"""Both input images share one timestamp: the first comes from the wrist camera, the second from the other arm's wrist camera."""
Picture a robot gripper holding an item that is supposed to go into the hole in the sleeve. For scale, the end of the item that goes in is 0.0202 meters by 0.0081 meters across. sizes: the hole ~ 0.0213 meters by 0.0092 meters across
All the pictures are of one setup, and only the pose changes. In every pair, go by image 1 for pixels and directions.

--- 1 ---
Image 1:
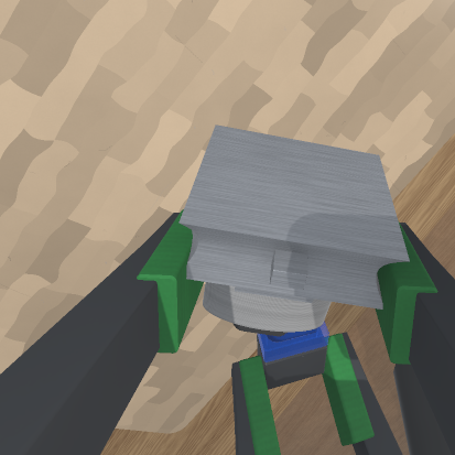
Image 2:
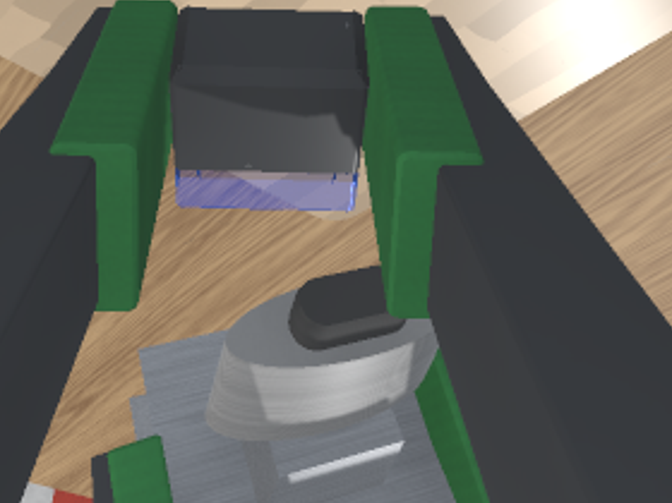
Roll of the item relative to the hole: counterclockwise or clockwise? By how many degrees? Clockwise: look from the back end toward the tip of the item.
clockwise, 19°
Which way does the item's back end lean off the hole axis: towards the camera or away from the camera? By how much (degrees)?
0°
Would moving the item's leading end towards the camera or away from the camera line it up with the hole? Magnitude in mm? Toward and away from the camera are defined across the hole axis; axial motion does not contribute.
away, 12.1 mm
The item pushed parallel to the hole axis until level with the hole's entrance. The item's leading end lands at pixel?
[260, 356]

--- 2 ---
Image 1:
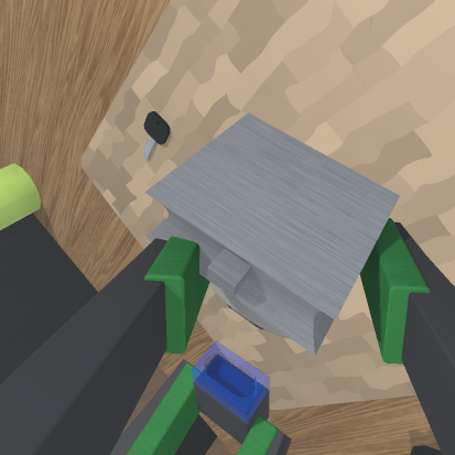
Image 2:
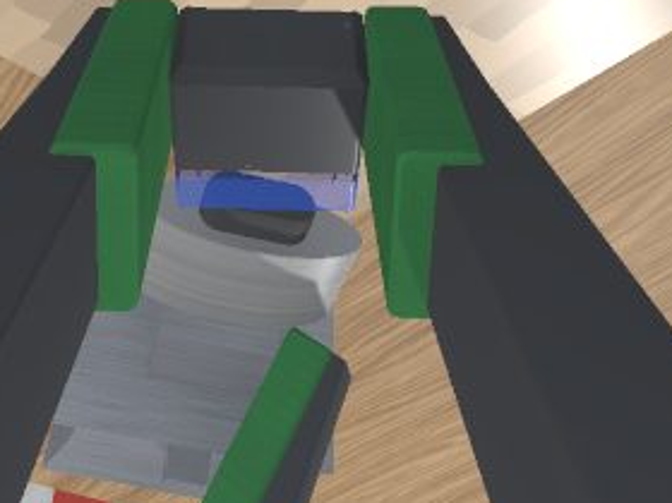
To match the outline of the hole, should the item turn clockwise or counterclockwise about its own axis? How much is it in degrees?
clockwise, 3°
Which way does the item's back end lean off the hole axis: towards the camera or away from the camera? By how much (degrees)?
towards, 11°
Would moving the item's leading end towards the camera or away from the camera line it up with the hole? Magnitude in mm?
towards, 8.3 mm
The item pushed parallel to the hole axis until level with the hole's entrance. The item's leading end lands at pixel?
[250, 348]

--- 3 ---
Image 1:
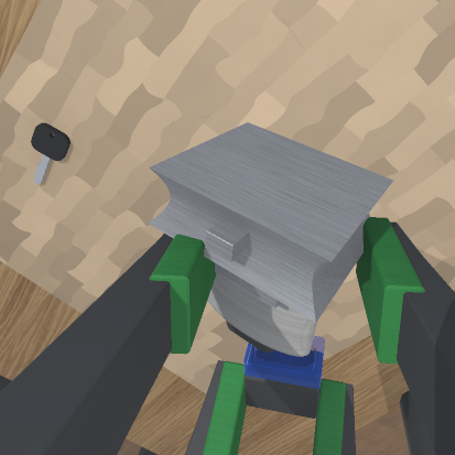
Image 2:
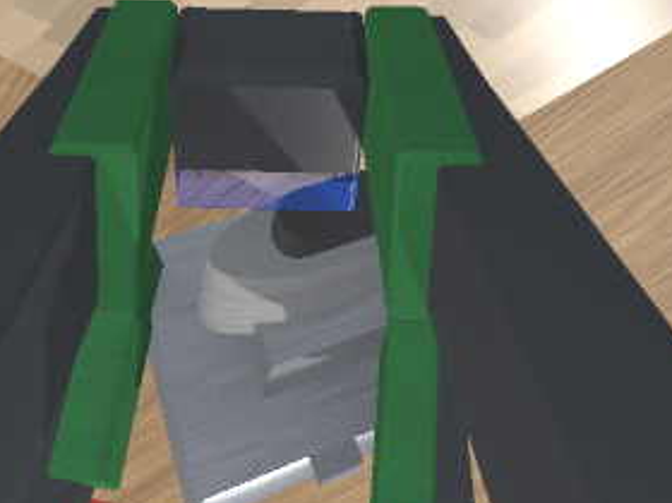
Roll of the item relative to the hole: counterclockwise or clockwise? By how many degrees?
clockwise, 22°
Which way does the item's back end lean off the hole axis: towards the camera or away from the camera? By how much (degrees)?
away, 6°
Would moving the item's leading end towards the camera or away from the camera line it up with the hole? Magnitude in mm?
towards, 1.7 mm
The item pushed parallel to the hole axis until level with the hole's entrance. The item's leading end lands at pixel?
[252, 345]
